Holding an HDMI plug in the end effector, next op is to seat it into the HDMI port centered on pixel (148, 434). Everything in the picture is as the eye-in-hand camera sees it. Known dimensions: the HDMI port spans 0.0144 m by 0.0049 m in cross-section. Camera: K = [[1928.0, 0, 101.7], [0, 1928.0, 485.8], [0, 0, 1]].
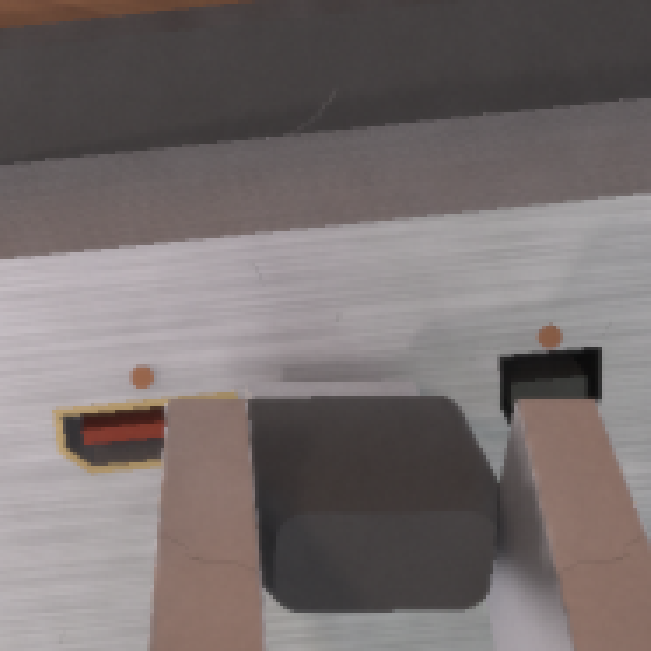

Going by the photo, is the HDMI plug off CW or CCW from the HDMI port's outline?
It's off 6° CW.

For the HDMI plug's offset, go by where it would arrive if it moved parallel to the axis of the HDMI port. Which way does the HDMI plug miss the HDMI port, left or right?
right

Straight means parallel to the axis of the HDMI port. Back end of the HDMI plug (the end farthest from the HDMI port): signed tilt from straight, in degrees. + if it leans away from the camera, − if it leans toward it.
4°
